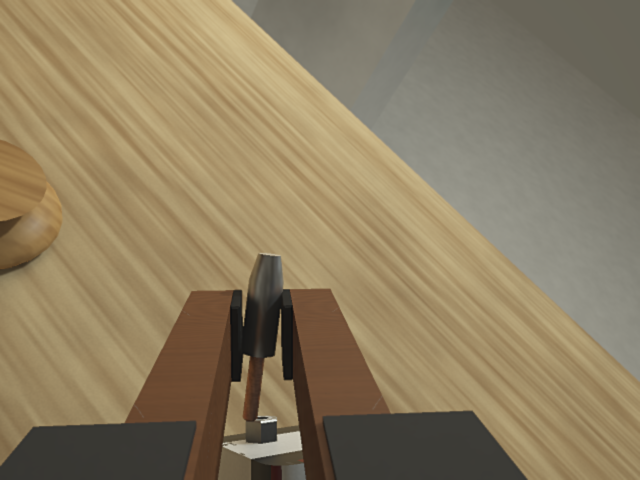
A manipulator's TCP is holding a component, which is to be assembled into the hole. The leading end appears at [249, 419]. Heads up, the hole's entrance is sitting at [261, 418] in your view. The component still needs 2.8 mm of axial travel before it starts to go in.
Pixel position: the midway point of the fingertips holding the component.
[262, 323]
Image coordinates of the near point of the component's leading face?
[249, 421]
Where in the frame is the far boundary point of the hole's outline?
[261, 416]
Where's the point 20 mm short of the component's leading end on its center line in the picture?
[258, 345]
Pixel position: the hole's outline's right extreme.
[268, 417]
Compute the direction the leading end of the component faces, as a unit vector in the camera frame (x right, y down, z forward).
[-0.12, 0.99, 0.04]
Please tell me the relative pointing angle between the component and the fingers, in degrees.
95
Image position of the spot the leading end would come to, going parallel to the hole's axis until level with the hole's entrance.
[249, 430]
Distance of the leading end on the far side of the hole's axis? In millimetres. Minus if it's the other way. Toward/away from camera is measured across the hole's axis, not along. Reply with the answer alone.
-17.5
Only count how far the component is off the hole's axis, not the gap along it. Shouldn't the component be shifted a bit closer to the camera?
No
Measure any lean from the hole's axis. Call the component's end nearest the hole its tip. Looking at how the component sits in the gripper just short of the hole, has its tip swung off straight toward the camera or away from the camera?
Its tip has swung 9° away from the camera.
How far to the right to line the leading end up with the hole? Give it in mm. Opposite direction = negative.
3.3
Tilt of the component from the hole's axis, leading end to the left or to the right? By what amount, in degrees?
7 deg left
